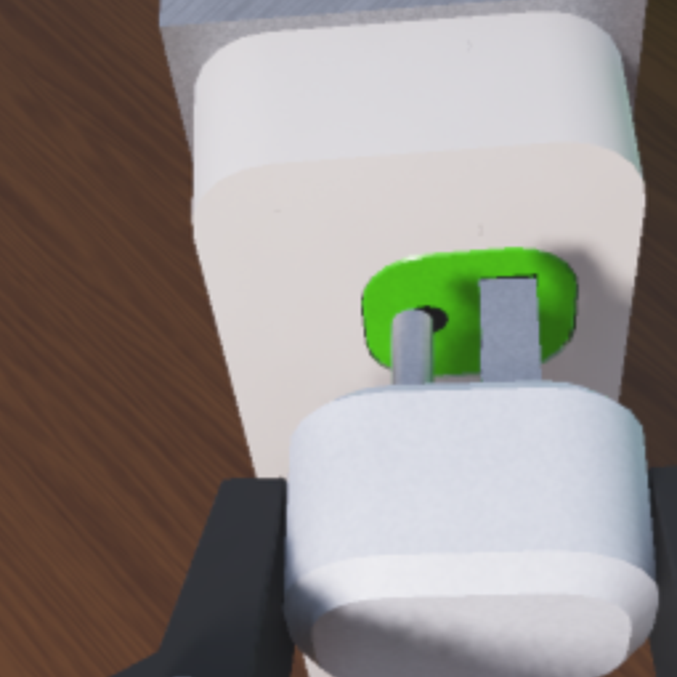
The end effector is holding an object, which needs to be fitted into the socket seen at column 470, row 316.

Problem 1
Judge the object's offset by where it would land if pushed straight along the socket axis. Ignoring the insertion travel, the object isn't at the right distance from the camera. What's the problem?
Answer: It's too close to the camera.
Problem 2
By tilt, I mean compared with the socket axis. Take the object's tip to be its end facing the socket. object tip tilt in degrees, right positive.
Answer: 3
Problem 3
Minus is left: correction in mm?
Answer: 0.9 mm
